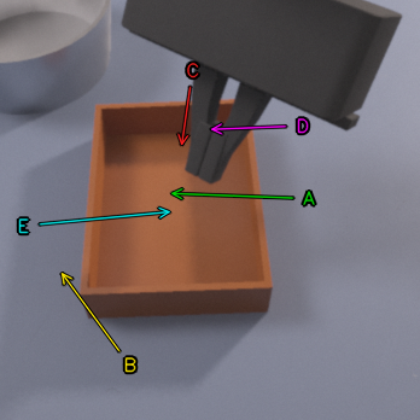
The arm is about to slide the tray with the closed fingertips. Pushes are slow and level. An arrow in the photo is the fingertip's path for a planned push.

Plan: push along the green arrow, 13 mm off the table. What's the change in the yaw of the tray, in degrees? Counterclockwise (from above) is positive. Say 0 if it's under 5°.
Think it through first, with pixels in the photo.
The push goes from (292, 197) to (172, 193).
In the photo, it goes mostly left.
The center of mass is at (175, 205).
The push's line passes above the center of mass.
Pushing left, above the center of mass, turns it counterclockwise.
Answer: 13
